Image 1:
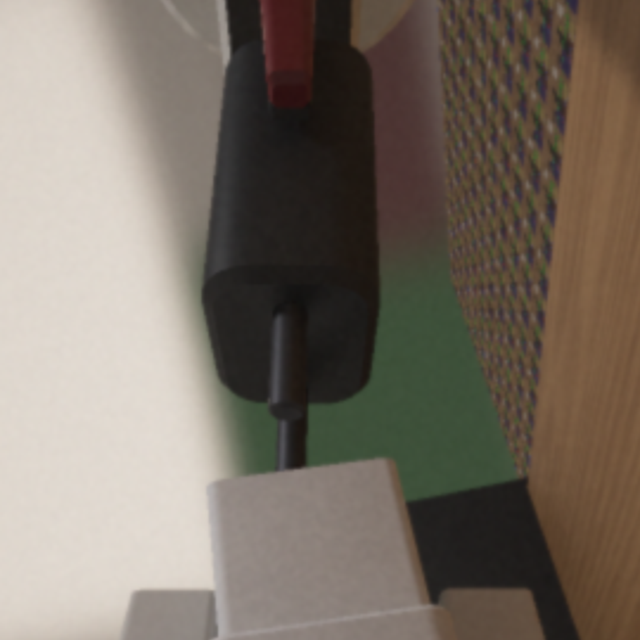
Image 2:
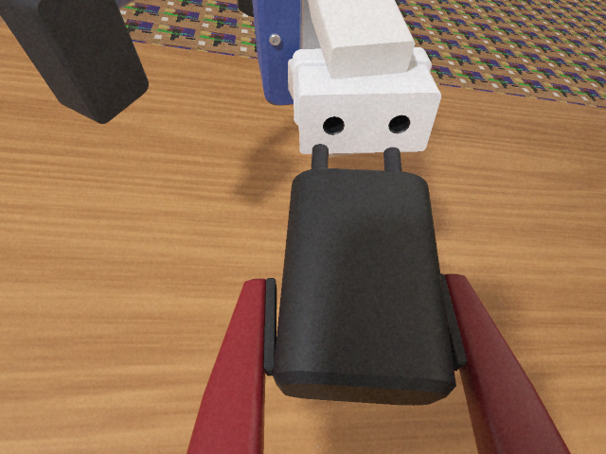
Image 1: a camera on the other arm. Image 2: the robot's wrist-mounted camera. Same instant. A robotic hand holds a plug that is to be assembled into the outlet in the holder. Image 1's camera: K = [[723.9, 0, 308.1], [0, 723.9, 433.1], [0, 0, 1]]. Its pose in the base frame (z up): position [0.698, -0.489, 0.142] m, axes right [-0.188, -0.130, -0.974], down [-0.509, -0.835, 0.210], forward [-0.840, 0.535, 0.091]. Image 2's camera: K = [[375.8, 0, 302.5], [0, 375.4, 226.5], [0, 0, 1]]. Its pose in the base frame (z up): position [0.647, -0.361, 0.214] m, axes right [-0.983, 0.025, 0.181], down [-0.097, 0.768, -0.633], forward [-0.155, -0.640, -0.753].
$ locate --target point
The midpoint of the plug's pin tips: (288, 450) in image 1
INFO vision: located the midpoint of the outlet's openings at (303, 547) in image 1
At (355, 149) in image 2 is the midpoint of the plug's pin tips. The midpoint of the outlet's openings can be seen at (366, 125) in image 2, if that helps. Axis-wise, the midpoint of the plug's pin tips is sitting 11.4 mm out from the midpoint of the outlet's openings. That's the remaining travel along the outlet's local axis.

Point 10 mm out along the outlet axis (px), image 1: (292, 477)
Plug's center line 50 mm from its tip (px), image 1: (298, 169)
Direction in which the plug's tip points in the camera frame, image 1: [-0.02, 0.89, -0.46]
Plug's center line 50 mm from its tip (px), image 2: (358, 337)
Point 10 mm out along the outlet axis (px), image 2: (371, 146)
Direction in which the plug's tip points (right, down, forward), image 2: [0.06, -0.85, 0.52]
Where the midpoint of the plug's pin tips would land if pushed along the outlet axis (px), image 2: (351, 125)
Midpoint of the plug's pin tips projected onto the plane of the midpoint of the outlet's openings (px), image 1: (301, 531)
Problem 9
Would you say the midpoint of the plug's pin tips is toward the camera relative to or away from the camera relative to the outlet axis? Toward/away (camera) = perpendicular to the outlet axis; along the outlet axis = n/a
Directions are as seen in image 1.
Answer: Toward
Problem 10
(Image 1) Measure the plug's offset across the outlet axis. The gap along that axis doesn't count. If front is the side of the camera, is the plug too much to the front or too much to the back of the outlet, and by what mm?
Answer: Too much to the front, 4.5 mm.
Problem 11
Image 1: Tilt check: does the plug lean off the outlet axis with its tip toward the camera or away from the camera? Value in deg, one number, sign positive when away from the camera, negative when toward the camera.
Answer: 5
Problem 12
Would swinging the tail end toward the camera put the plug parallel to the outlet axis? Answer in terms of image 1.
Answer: No
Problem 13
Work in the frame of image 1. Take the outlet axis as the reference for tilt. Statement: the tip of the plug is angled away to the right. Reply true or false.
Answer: false
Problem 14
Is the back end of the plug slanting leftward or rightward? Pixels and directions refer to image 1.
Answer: It slants rightward.
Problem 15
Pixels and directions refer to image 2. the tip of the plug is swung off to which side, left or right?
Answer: right
